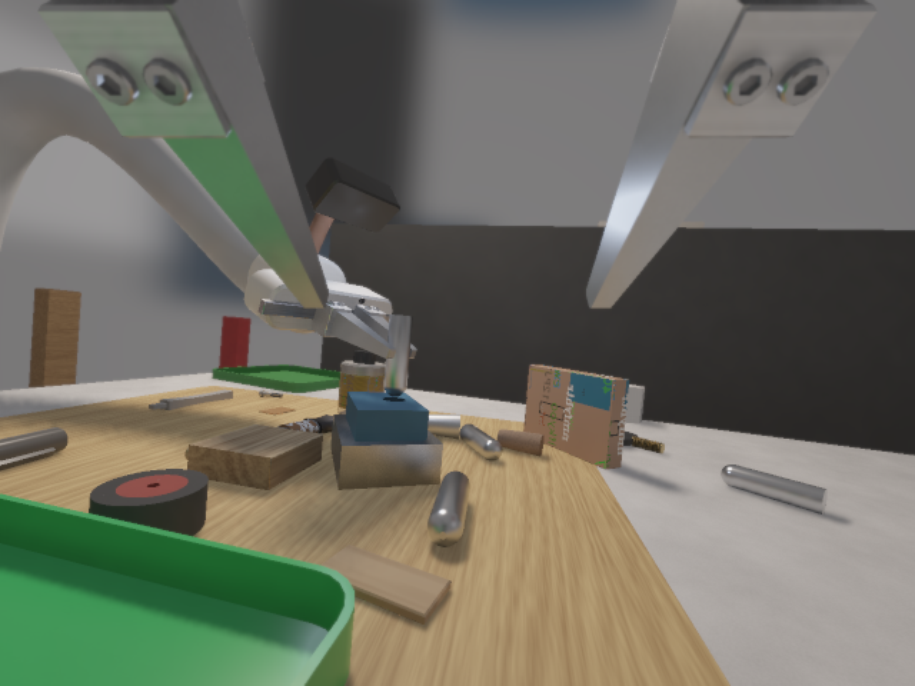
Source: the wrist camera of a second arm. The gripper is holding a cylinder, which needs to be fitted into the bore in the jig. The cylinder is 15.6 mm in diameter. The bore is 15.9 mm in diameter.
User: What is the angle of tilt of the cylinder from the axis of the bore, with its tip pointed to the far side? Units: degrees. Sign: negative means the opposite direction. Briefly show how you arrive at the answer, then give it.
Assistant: If it were straight, the cylinder would be seen about 80° from end-on
It's seen about 80° from end-on
Its tail end leans 80 - 80 = 0°
Answer: 0
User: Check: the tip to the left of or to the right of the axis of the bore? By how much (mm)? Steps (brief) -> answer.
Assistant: Tip at [394, 396], bore at [394, 399]
Gap along the axis ≈ 2.1 mm
Pushed straight in, it lands at [394, 399]
Its miss has a component of 0.1 px right
Scale that way ≈ 1.5 px/mm
Offset = 0.1 / 1.5 = 0.1 mm
Answer: right, 0.1 mm
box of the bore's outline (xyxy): [382, 397, 405, 401]
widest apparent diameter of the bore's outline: 24 px
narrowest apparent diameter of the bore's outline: 4 px
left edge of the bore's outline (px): [382, 398]
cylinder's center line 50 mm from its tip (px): [400, 322]
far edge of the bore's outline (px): [394, 397]
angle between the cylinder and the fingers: 71°
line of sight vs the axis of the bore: 80°
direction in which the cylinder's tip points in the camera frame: [-0.09, 1.00, 0.02]
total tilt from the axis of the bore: 0°
